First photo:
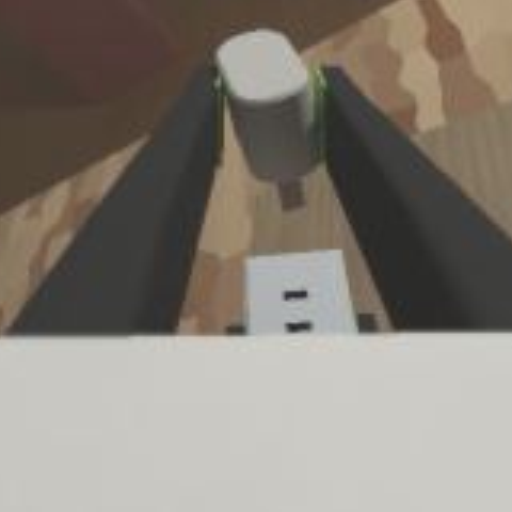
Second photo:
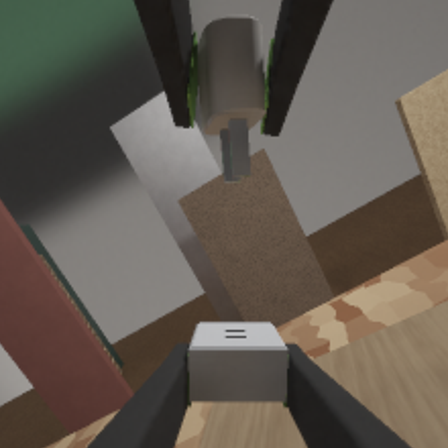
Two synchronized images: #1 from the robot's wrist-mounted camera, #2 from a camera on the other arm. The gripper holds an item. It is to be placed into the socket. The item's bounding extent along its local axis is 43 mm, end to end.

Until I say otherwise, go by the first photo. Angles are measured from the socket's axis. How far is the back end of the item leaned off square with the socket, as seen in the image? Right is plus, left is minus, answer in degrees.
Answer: -5°
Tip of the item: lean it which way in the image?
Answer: Left
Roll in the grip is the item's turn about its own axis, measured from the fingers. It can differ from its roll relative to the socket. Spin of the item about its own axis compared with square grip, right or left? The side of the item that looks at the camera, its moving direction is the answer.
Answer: right
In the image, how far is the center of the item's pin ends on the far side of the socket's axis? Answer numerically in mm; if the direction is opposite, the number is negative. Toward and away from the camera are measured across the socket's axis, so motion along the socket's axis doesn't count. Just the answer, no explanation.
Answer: -4.9
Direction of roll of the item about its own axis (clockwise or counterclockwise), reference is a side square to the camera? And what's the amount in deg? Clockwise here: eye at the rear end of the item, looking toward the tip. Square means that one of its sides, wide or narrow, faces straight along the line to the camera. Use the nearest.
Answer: counterclockwise, 9 degrees
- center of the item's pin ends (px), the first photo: (287, 193)
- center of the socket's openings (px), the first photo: (297, 310)
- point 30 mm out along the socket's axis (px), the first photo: (291, 247)
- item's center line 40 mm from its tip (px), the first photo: (261, 74)
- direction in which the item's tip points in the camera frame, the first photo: [0.18, 0.80, 0.57]
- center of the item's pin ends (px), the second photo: (237, 179)
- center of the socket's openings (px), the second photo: (235, 333)
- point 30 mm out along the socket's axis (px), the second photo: (236, 256)
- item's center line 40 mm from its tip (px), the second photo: (227, 49)
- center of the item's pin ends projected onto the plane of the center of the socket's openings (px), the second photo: (235, 336)
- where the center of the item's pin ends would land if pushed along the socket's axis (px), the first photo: (298, 323)
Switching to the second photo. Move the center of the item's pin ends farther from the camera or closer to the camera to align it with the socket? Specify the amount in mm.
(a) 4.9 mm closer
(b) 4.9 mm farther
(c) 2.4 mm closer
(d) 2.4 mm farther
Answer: b
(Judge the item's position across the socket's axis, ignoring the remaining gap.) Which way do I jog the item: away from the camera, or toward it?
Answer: away
